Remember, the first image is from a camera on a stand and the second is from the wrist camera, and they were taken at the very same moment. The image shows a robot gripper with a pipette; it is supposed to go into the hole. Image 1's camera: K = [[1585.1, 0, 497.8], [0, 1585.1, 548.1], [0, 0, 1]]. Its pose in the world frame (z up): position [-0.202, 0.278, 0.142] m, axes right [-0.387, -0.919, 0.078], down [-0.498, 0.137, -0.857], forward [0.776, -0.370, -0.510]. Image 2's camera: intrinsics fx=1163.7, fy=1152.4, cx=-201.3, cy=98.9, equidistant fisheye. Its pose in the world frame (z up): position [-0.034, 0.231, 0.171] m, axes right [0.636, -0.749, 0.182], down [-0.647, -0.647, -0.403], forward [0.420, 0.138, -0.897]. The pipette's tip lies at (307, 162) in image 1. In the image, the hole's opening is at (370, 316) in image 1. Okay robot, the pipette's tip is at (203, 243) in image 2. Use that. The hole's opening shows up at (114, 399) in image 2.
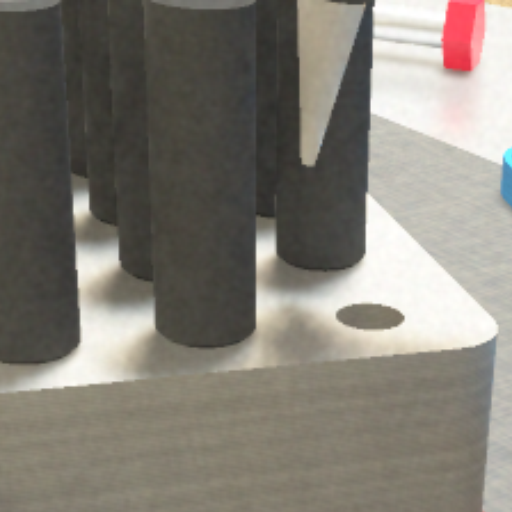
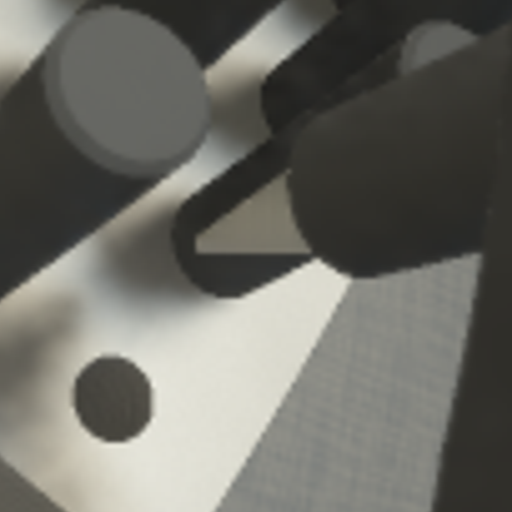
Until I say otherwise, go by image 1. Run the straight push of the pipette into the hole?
Not yet. Tilt the pipette's back end 6.9 deg left and 4.6 deg away from the camera, pivoting on its tip. Move the pipette 10.6 mm right and 8.3 mm toward the camera. Then push it straight in.
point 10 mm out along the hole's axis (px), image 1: (372, 257)
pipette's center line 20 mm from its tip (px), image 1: (325, 38)
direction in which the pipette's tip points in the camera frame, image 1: [-0.20, 0.80, 0.56]
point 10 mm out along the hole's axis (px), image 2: (151, 384)
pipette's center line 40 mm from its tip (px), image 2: (439, 163)
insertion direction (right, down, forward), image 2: [-0.18, 0.40, 0.90]
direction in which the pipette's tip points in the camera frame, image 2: [-0.17, 0.27, 0.95]
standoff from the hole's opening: 22.1 mm
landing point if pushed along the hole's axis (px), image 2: (117, 295)
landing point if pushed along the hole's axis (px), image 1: (305, 294)
